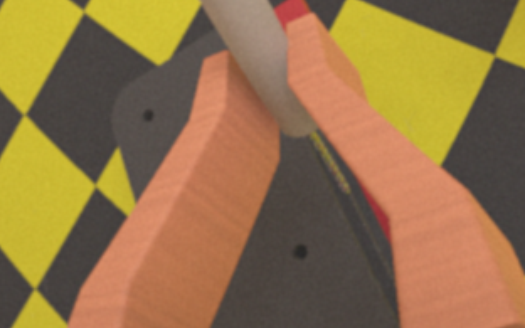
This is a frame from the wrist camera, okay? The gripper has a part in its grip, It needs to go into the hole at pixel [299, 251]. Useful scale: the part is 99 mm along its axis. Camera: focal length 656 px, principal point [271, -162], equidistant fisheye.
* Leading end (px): [348, 193]
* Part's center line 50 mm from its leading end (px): [284, 87]
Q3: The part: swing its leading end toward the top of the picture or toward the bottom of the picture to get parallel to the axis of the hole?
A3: Up
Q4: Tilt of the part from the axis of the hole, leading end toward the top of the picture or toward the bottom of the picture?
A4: Down
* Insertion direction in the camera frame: [0.47, 0.51, 0.72]
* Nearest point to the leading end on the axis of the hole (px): [285, 252]
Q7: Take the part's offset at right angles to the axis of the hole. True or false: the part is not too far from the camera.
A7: True
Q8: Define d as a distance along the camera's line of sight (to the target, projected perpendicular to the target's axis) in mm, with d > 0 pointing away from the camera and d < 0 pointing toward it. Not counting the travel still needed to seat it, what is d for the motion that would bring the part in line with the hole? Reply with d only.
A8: 17
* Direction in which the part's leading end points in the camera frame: [0.34, 0.81, 0.47]
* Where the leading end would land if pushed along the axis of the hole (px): [360, 194]
